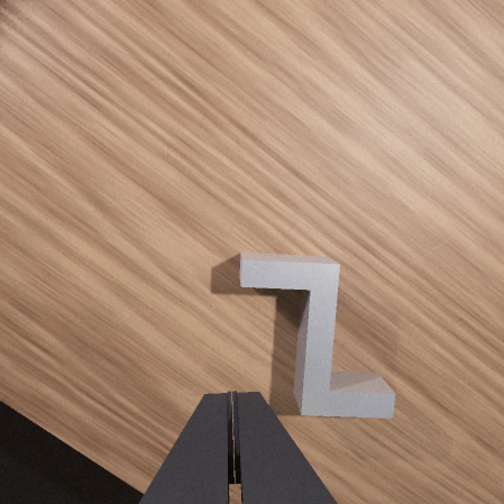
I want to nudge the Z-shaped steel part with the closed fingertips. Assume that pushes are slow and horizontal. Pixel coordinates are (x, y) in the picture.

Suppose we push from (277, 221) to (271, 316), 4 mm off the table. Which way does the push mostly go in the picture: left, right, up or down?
down

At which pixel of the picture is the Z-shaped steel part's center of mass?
(314, 333)

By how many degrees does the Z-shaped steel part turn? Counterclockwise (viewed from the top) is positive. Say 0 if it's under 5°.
18
